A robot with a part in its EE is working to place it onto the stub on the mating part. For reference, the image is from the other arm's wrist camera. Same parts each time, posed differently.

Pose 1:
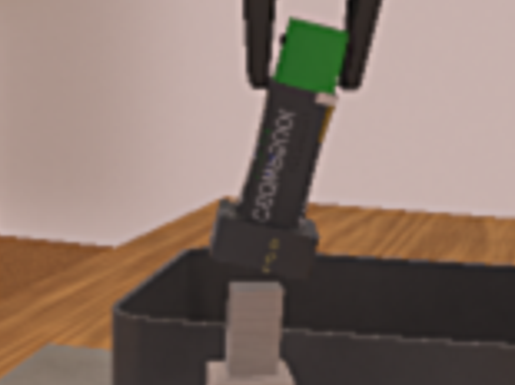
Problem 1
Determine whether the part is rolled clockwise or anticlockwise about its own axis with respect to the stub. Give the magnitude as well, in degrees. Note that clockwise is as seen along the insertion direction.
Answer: Clockwise, 10°

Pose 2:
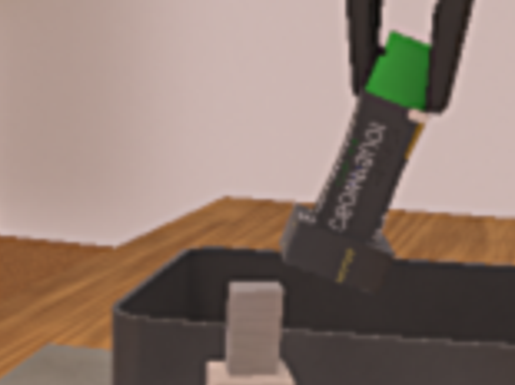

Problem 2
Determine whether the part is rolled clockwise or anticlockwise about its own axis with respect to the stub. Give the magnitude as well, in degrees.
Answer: Clockwise, 10°

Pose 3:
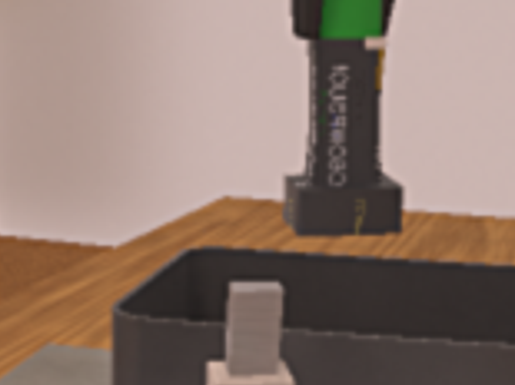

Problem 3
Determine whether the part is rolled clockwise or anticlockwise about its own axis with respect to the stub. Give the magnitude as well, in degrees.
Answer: Clockwise, 1°

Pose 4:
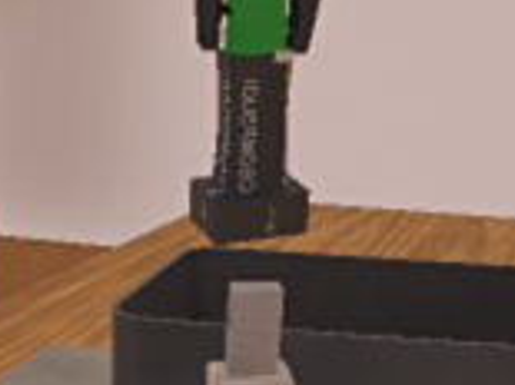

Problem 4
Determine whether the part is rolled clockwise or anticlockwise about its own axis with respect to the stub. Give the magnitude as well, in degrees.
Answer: Anticlockwise, 13°

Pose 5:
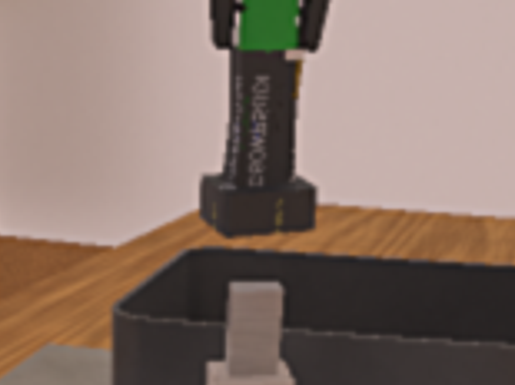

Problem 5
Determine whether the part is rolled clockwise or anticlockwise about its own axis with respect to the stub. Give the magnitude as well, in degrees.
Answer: Anticlockwise, 13°
